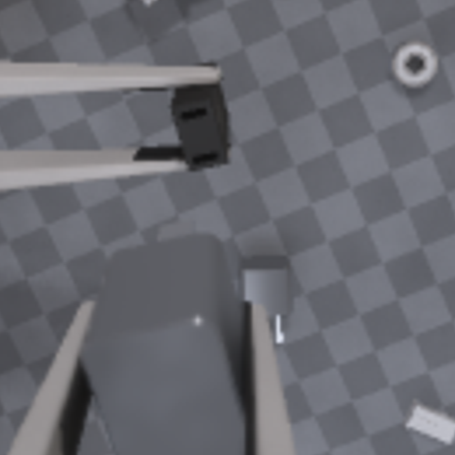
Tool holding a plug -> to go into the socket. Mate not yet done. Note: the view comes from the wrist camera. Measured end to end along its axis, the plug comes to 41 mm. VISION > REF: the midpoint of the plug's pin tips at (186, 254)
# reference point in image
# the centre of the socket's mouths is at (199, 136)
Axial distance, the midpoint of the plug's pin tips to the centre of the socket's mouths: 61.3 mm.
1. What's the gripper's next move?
It's lined up and straight, so slide it straight in.

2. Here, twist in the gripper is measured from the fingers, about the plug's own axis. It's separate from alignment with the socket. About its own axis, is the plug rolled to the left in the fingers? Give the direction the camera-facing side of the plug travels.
Yes

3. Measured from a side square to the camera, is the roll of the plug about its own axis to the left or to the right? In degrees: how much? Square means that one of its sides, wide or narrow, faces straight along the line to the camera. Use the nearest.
Left, 21°
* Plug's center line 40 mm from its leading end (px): (169, 400)
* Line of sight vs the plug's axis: 30°
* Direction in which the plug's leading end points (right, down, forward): [0.01, -0.32, 0.95]
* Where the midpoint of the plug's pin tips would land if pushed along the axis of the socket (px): (200, 137)
